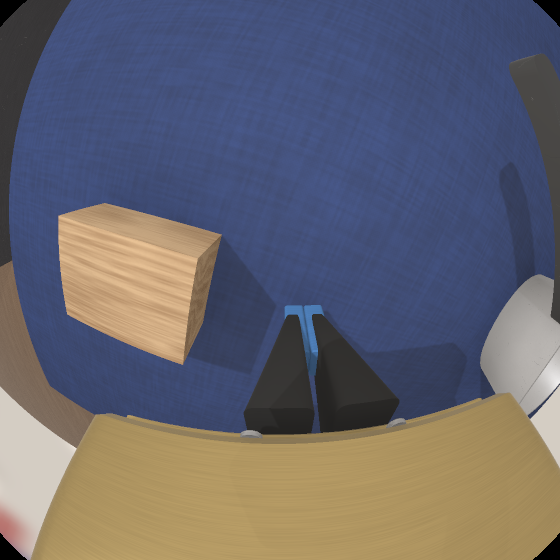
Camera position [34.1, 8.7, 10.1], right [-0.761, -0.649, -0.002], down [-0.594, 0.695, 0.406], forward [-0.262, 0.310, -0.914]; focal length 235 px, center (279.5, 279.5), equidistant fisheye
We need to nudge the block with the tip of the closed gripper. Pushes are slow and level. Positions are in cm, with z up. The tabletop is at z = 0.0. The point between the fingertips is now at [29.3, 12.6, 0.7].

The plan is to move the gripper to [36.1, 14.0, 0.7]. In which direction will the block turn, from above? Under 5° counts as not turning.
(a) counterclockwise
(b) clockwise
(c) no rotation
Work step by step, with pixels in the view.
The push goes from [302, 316] to [169, 249].
In the view, it goes mostly left.
The center of mass is at [133, 276]. Projected to the push's height, it's at [144, 268].
The push's line passes above the center of mass.
Pushing left, above the center of mass, turns it counterclockwise.
Answer: a
